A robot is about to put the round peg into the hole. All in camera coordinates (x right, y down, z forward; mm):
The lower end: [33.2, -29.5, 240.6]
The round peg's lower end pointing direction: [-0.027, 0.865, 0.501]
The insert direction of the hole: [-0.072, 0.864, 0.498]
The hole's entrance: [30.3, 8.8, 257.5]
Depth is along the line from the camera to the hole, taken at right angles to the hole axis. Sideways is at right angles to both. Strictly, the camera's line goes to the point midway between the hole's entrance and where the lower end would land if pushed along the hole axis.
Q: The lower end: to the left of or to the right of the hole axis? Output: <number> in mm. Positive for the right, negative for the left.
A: -0.9
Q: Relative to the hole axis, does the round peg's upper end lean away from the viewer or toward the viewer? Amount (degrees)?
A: Toward, 1 degree
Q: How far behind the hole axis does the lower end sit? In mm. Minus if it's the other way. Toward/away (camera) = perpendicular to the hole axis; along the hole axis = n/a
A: 4.4
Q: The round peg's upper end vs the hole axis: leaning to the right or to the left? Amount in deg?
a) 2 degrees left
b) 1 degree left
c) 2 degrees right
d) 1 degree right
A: a
